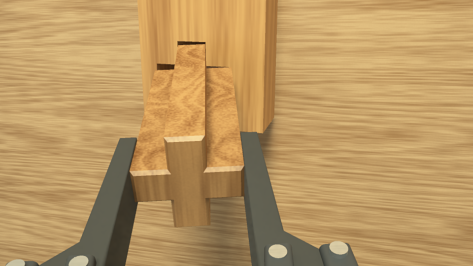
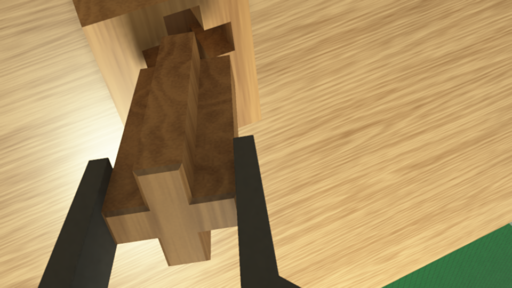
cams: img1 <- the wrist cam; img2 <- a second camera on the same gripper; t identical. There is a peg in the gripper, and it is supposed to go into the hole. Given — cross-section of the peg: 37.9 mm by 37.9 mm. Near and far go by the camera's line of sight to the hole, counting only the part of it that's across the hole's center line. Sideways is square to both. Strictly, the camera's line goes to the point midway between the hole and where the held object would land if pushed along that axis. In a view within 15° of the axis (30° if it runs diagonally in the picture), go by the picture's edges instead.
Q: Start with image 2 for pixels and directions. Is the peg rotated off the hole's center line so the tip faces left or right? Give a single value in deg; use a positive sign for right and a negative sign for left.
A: 15
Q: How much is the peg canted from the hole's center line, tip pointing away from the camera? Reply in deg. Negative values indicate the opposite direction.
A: 17
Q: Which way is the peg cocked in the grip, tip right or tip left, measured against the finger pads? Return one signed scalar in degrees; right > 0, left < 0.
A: 0
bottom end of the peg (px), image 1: x=194, y=80
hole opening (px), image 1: x=192, y=79
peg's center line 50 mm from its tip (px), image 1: x=191, y=129
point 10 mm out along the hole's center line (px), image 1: x=185, y=83
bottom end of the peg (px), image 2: x=188, y=74
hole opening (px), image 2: x=190, y=50
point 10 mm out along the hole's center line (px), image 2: x=198, y=63
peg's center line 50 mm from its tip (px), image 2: x=181, y=142
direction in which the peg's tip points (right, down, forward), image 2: [-0.07, -0.58, 0.81]
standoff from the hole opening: 11.8 mm
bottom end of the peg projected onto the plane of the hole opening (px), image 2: x=179, y=59
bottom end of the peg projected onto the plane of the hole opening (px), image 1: x=202, y=75
